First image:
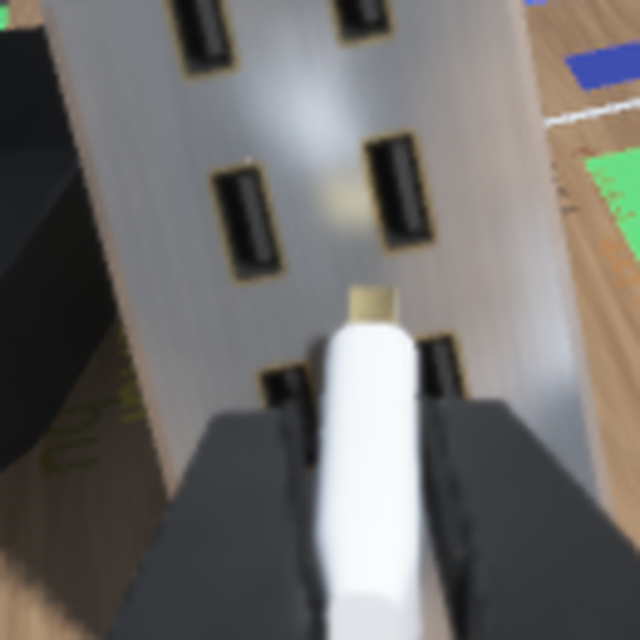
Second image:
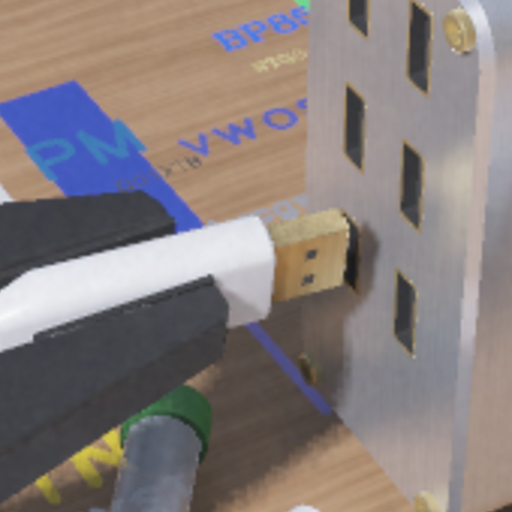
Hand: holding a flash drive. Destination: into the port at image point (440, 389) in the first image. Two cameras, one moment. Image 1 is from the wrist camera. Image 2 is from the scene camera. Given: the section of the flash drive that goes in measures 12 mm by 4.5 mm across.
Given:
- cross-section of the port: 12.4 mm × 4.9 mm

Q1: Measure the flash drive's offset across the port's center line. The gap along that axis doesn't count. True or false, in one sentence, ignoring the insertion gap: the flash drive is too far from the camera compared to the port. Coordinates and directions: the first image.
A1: False, it is not too far from the camera.
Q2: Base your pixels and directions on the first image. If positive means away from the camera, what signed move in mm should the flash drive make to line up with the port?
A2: +11.6 mm
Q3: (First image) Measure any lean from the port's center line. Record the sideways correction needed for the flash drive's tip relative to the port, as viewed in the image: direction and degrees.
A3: Left, 6.3°
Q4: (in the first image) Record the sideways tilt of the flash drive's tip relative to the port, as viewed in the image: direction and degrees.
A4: Right, 6.3°
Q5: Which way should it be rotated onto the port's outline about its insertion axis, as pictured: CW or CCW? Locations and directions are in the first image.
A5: CCW
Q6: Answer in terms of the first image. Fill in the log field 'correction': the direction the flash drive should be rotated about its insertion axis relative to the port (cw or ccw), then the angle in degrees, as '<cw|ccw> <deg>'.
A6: ccw 9.2
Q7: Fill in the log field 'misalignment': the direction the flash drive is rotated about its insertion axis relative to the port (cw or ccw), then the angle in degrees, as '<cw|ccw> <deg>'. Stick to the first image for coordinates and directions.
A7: cw 9.2
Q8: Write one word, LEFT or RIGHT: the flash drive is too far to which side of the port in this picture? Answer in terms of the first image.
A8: LEFT
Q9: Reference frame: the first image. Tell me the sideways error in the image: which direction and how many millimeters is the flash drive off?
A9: Left, 5.4 mm
